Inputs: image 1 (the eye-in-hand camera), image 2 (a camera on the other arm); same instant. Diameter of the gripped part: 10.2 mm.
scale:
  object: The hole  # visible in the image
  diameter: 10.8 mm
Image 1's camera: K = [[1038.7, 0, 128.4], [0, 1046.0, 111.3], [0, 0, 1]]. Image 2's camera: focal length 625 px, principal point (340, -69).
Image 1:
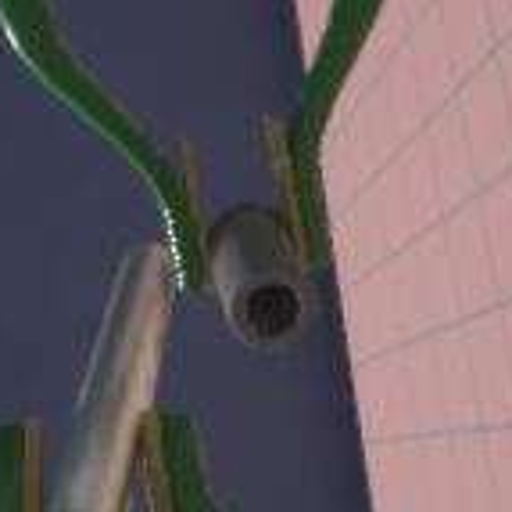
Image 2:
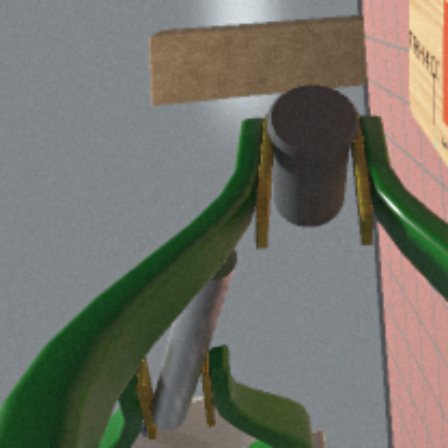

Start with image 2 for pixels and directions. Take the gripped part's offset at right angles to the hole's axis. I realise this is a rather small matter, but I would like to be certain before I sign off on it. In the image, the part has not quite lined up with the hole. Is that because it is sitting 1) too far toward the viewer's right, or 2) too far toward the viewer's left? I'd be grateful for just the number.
2
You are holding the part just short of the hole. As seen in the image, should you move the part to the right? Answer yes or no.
Yes
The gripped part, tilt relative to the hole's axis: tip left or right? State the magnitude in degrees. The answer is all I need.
right, 12 degrees
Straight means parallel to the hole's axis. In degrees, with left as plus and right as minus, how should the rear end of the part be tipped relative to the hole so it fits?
-12°
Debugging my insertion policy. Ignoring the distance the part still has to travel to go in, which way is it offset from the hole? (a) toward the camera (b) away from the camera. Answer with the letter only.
a
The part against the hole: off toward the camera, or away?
toward the camera
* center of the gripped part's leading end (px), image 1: (150, 268)
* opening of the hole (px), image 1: (273, 310)
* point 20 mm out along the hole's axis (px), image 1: (297, 370)
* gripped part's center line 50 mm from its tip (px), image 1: (105, 440)
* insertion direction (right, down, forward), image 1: [-0.07, -0.32, 0.94]
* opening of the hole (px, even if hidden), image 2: (309, 195)
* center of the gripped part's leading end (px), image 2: (214, 256)
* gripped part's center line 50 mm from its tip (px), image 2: (180, 371)
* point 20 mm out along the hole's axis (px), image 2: (306, 243)
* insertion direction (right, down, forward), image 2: [0.06, -0.84, -0.53]
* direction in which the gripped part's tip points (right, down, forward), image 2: [0.27, -0.84, -0.47]
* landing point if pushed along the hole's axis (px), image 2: (213, 253)
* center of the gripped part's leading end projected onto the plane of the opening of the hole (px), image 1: (149, 265)
